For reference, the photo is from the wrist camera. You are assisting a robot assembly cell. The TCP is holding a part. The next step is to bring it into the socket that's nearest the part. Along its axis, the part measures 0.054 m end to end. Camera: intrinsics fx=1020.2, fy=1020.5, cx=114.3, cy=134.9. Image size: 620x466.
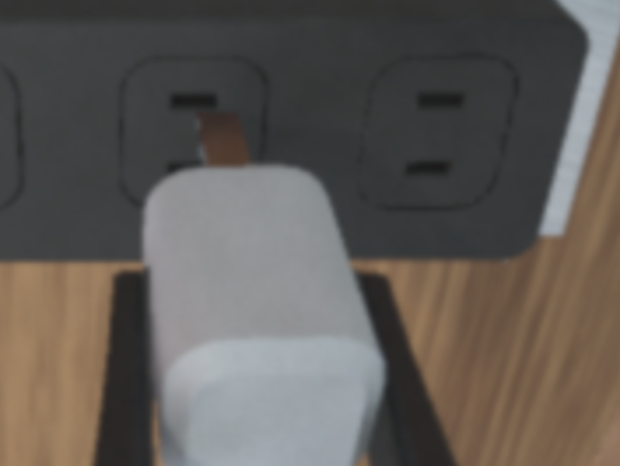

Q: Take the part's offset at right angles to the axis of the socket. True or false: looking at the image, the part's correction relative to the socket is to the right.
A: False

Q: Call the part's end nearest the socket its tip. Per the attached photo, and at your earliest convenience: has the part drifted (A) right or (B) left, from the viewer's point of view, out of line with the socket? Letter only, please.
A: A

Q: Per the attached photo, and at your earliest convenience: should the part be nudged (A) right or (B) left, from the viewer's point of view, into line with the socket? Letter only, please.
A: B

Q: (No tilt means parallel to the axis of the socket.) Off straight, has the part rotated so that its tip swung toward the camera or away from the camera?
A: Toward the camera

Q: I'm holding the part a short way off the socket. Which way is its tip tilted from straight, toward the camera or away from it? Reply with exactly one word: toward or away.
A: toward
